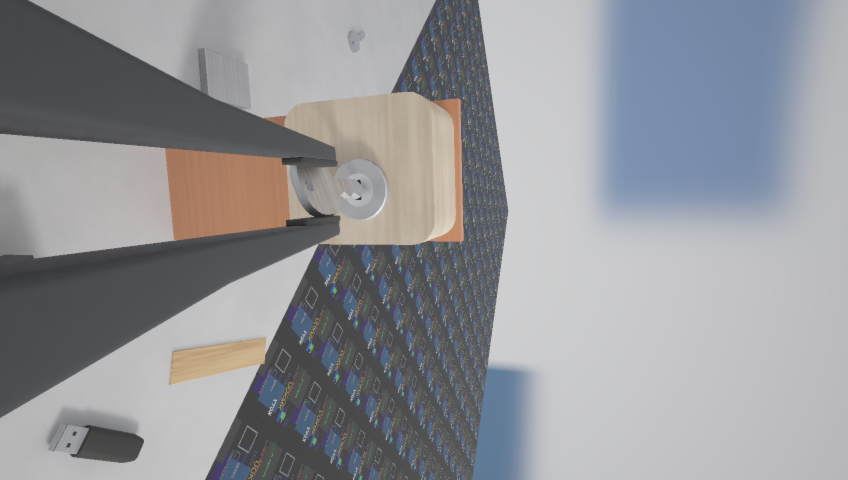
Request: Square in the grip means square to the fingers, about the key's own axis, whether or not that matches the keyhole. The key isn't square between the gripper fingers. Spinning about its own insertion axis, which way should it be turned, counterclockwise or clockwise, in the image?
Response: clockwise
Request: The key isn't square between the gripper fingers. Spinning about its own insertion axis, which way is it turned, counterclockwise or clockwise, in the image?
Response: counterclockwise
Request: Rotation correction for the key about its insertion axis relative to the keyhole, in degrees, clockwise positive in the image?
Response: +22
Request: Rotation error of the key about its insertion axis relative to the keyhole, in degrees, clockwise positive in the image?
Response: -22
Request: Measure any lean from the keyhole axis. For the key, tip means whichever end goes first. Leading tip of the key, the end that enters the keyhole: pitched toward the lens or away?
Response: Toward the lens
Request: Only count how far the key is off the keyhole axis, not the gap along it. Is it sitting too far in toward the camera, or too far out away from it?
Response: Too far in toward the camera
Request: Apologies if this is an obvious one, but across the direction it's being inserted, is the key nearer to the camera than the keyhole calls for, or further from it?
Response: nearer
